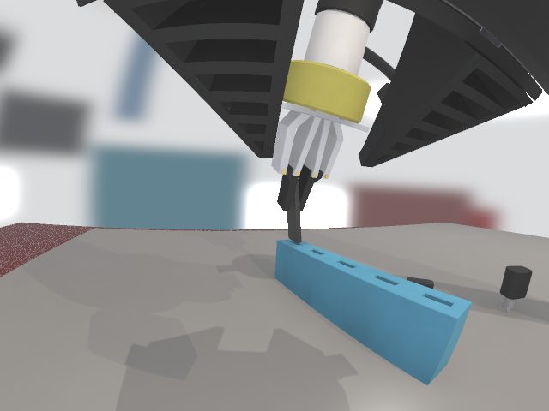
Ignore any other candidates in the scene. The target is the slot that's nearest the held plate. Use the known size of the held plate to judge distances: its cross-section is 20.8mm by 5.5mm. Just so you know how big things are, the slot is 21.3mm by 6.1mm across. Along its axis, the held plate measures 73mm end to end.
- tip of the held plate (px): (294, 240)
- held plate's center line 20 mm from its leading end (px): (293, 224)
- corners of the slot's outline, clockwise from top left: (288, 240), (292, 240), (301, 244), (297, 244)
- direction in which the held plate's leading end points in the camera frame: [0.08, 0.97, 0.22]
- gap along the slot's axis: 2.6 mm
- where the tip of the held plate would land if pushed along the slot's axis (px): (294, 242)
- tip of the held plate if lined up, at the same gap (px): (294, 240)
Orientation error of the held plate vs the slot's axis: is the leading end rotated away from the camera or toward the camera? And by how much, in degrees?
away, 10°
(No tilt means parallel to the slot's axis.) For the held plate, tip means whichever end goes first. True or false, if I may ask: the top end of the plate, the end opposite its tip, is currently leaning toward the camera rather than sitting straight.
True
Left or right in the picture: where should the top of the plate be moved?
Right
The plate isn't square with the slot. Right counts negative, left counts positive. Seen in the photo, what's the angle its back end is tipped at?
6°
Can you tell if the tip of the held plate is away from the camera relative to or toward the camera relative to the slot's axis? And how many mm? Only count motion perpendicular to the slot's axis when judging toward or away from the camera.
Can't tell exactly from this view: probably between 18.0 mm toward and 5.0 mm away. I'd look again from closer, or from another side.
